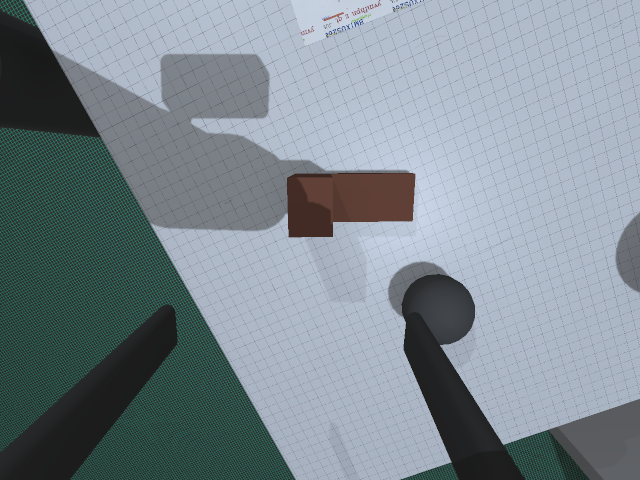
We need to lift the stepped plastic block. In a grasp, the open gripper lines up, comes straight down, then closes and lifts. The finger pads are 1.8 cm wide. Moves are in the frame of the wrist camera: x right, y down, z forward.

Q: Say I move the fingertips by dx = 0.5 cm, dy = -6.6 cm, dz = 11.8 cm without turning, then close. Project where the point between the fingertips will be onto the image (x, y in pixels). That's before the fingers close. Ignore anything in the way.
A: (312, 194)

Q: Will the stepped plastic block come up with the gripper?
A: Yes

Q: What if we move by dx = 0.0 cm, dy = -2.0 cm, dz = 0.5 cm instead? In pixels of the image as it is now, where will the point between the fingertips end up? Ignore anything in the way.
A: (292, 274)

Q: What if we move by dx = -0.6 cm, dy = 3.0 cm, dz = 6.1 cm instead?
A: (290, 353)
